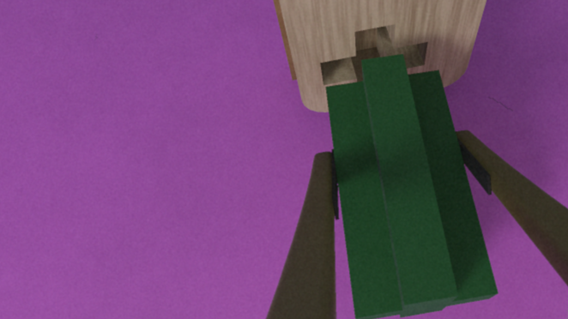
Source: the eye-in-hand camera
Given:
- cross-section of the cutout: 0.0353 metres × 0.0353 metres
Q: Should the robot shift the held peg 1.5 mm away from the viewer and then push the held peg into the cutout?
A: Not yet. Tilt the held peg's rear end 5.7° to the right and 2.8° toward the viewer, pivoting on its tip. Turn it 2.3° clockwise, as seen from its rear end. Then make that move, and push it straight in.
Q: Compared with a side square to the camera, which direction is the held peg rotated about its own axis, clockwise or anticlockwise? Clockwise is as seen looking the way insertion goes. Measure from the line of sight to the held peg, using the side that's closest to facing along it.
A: Clockwise
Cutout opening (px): (374, 64)
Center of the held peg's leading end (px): (382, 88)
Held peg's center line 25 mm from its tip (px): (397, 161)
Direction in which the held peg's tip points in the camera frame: [-0.16, -0.87, 0.47]
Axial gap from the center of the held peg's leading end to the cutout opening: 10.9 mm
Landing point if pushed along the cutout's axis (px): (374, 61)
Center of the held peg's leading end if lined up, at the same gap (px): (383, 90)
